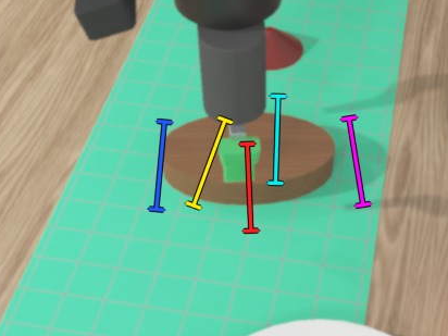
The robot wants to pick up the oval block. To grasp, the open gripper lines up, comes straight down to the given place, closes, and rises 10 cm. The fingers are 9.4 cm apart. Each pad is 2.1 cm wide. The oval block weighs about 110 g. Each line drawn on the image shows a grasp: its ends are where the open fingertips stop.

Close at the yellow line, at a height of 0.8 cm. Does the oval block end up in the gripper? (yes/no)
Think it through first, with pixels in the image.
Open fingertips: (193, 205) and (225, 120)
Way in: clear.
The fingers overlap it by 1.5 cm from their tips.
Width at the pads: 7.4 cm
Once gripped, the pads press on it about 10° from head-on.
Weight: about 110 g
Center of mass: (247, 157), 2.8 cm horizontally from the middle of where it's gripped
The pads can hold that.
Answer: yes
